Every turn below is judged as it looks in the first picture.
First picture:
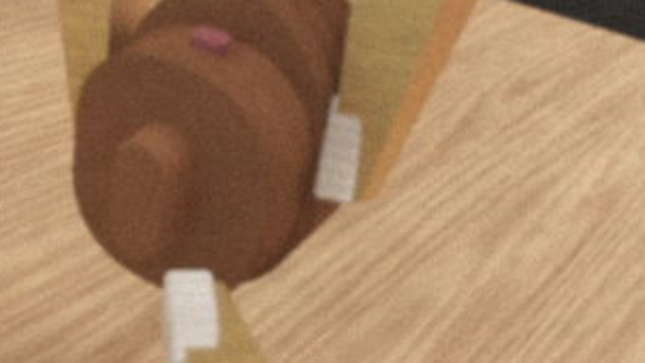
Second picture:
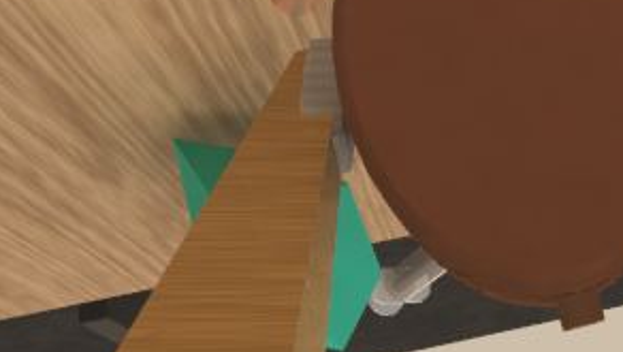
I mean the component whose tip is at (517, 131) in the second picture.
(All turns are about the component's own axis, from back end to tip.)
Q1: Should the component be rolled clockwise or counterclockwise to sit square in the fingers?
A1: Counterclockwise
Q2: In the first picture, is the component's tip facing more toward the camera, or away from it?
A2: Toward
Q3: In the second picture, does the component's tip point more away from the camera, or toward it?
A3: Away
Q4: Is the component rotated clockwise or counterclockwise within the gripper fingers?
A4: Clockwise
